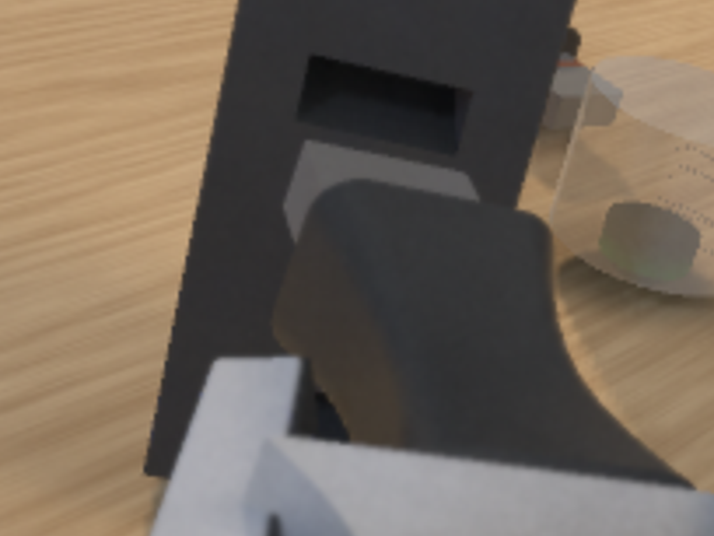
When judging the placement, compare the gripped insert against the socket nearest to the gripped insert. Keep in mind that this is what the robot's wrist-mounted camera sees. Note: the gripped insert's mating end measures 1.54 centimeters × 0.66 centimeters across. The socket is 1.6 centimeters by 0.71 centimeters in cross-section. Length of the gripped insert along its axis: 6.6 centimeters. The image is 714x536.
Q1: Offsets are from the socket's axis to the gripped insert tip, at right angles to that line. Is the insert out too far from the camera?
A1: Yes
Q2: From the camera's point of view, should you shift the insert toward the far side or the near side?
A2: The near side
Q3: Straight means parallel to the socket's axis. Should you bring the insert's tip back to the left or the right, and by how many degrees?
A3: The right, 13°
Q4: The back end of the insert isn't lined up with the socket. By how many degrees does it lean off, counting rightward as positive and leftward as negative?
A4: +13°
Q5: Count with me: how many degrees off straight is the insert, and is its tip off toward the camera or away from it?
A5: 3 degrees, toward the camera.
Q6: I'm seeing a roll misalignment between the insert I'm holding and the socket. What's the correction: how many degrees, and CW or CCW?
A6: 5° CCW
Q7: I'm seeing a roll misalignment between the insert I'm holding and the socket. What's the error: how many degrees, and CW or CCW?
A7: 5° CW
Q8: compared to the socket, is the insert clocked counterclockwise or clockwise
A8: clockwise
